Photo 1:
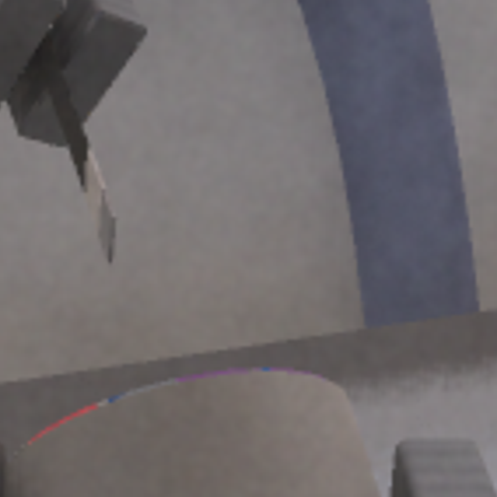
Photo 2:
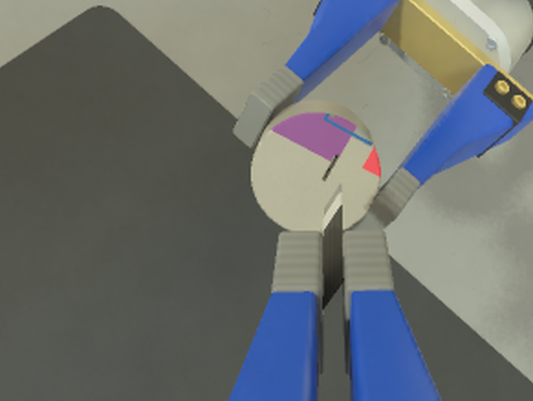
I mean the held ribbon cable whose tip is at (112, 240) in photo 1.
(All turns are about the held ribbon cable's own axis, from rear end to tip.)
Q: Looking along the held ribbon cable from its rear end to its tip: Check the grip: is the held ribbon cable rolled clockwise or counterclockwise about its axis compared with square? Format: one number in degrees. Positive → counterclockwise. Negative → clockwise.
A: -30

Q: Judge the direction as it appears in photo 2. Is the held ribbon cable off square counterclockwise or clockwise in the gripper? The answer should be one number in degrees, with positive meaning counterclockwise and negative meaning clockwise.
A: -30

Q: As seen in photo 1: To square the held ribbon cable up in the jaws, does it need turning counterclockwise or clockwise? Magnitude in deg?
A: clockwise, 30°
